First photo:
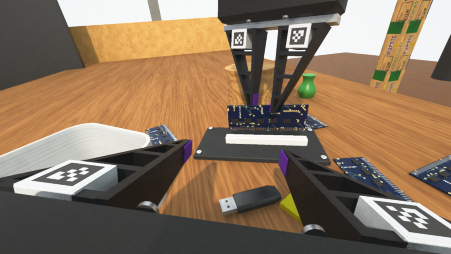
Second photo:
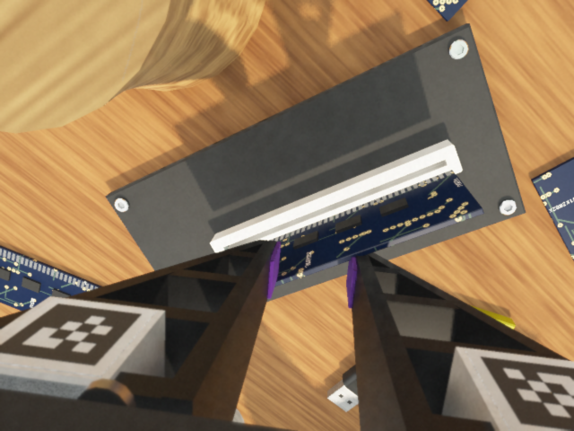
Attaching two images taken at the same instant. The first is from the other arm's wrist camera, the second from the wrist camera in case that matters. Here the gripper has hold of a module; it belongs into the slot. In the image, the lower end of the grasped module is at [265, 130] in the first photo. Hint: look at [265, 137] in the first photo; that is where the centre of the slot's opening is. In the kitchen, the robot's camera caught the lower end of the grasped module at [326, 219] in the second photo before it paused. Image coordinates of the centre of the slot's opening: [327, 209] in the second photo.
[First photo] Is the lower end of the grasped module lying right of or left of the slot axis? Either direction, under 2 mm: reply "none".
none
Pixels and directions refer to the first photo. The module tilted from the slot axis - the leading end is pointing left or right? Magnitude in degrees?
0 degrees
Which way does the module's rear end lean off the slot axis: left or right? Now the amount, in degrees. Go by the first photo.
0 degrees
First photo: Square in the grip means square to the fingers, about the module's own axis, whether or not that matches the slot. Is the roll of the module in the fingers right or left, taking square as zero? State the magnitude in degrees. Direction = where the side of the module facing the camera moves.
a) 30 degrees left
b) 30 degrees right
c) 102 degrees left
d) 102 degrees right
b
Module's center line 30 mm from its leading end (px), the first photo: [266, 105]
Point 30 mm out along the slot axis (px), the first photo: [266, 113]
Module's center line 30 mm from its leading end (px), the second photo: [323, 266]
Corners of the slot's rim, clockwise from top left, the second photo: [226, 246], [441, 160], [443, 167], [228, 250]
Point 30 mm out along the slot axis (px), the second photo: [324, 249]
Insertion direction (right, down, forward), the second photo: [0.11, -0.40, 0.91]
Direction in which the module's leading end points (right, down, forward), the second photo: [0.11, -0.40, 0.91]
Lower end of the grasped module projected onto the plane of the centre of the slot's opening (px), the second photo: [327, 209]
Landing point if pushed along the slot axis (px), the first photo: [265, 137]
